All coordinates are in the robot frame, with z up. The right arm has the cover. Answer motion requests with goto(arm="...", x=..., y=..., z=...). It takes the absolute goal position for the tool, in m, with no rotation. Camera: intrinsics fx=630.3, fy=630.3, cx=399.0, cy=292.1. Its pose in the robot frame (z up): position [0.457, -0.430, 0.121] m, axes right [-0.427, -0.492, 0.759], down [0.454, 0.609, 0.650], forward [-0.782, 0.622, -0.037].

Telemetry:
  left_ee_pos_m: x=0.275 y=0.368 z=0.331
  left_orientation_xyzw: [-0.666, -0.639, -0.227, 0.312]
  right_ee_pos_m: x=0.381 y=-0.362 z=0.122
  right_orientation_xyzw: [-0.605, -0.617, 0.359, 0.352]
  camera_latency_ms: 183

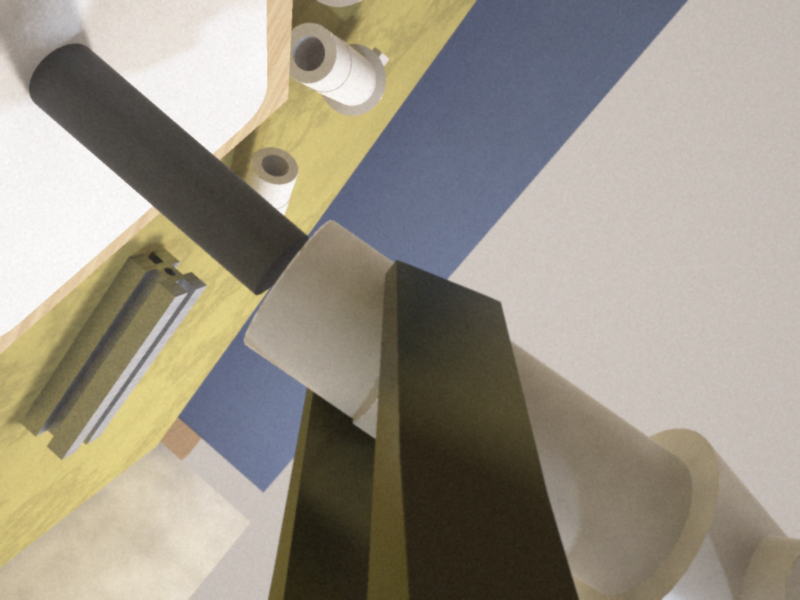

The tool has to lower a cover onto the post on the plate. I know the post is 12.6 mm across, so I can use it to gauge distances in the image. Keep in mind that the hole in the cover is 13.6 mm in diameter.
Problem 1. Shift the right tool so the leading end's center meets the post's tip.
goto(arm="right", x=0.379, y=-0.361, z=0.119)
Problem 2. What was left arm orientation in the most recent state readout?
[-0.666, -0.639, -0.227, 0.312]
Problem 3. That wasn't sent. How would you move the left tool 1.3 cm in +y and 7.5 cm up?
goto(arm="left", x=0.275, y=0.381, z=0.406)
